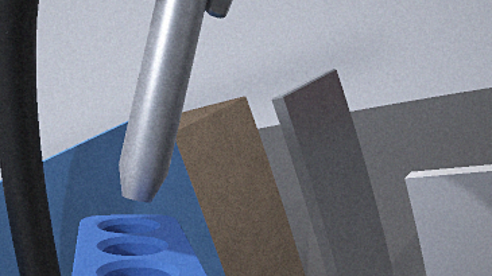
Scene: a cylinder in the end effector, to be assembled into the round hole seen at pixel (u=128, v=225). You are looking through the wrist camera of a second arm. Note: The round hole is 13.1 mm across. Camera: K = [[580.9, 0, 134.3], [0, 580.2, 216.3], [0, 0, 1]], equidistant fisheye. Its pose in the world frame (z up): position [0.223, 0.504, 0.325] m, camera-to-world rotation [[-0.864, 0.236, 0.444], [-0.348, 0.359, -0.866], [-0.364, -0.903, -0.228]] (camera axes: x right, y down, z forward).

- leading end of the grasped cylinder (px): (136, 198)
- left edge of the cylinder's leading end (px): (122, 195)
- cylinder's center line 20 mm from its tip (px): (155, 114)
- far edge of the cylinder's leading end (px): (136, 196)
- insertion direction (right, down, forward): [0.00, 0.97, 0.23]
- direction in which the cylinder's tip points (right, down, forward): [-0.22, 0.96, 0.17]
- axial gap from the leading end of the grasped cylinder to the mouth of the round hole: 8.2 mm
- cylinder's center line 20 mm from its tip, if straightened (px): (136, 112)
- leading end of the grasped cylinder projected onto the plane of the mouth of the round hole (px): (136, 232)
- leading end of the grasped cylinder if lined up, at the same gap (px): (128, 192)
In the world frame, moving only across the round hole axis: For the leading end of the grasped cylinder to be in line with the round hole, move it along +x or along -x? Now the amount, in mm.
4.5 mm +x
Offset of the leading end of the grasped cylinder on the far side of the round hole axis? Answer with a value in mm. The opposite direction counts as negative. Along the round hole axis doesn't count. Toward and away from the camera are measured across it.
-7.4
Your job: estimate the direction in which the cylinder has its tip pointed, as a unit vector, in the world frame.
[0.49, 0.28, -0.83]
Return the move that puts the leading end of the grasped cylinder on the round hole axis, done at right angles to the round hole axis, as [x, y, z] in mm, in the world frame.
[4.5, -6.1, 0.6]
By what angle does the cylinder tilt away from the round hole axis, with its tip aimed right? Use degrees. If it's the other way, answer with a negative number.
-13
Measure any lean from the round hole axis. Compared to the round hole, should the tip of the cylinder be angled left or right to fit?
Right.
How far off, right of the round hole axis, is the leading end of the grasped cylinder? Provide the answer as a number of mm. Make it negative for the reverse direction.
1.9
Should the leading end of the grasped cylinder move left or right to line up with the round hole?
left
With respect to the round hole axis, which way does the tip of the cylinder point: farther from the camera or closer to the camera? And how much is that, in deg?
3 deg closer
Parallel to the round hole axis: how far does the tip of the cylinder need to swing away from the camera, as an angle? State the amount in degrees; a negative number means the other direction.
3
